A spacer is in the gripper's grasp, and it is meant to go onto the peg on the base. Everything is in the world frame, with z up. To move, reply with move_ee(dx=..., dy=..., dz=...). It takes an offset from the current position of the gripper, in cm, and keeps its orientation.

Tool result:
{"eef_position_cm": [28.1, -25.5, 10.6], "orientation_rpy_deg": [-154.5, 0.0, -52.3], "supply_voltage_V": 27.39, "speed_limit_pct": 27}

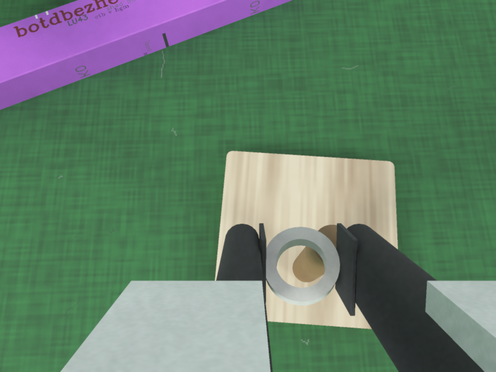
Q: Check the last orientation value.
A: [-154.5, 0.0, -52.3]
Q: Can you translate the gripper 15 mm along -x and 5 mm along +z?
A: move_ee(dx=-1.5, dy=0.0, dz=0.5)
